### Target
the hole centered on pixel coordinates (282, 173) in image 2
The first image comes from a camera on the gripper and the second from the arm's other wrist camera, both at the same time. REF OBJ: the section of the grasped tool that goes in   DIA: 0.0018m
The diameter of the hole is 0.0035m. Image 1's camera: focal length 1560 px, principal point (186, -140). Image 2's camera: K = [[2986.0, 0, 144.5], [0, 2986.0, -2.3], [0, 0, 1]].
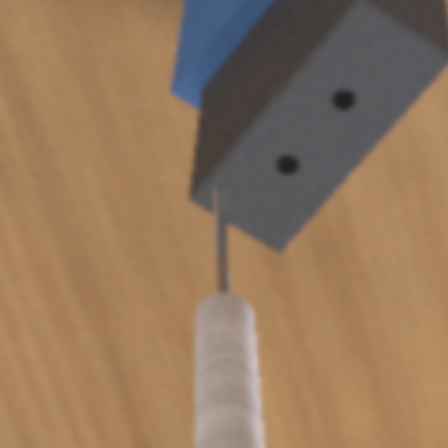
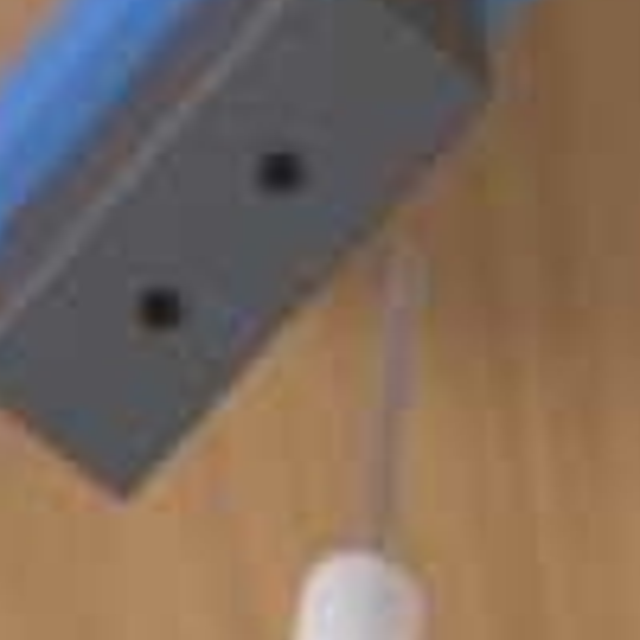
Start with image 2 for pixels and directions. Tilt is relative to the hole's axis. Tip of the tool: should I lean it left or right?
Left.
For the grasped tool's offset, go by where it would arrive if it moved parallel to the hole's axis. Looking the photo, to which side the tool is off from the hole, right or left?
Right
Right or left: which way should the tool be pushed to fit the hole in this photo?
It should be pushed to the left.
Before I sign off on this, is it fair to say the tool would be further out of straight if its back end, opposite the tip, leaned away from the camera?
Yes
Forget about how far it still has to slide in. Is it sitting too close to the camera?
No
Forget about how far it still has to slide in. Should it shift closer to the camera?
Yes
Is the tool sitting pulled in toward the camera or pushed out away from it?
Pushed out away from the camera, 1.7 mm.
